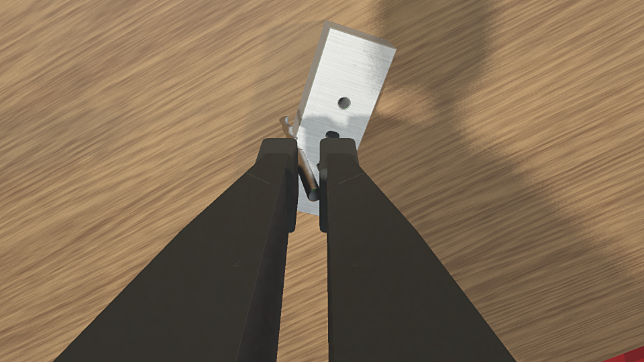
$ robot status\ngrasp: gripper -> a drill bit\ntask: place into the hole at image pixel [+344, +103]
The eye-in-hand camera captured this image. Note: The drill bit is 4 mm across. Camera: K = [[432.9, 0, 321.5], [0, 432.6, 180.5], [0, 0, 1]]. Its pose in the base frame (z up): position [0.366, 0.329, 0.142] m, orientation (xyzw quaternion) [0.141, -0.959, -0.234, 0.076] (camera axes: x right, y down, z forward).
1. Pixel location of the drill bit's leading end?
(284, 118)

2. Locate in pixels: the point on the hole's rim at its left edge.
(338, 104)

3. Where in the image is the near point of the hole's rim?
(343, 97)

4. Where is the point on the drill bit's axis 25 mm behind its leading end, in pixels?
(294, 145)

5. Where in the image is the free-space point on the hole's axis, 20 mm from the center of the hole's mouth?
(350, 120)

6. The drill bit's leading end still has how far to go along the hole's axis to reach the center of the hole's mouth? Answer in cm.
0.82 cm

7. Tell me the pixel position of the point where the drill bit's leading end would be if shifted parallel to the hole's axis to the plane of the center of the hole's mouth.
(284, 111)

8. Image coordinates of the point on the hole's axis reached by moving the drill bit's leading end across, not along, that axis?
(346, 110)

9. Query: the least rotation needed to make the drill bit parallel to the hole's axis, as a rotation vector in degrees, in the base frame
[-1, 8, 0]

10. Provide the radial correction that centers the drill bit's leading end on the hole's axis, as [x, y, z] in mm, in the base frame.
[-22.2, -10.1, 0.0]

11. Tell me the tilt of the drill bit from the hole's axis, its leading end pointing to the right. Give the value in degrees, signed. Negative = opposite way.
-7.6

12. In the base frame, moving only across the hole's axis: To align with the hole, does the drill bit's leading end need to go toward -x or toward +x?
-x

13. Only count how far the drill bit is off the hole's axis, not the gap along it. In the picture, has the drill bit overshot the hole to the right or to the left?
It has overshot to the left.

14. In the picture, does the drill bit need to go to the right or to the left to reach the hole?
It needs to go to the right.

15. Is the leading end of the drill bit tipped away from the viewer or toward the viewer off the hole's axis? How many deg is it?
2.6° toward

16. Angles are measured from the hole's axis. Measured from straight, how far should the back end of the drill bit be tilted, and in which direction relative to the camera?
2.6°, toward the camera

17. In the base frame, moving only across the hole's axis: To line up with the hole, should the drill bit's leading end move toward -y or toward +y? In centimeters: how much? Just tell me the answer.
1.01 cm -y
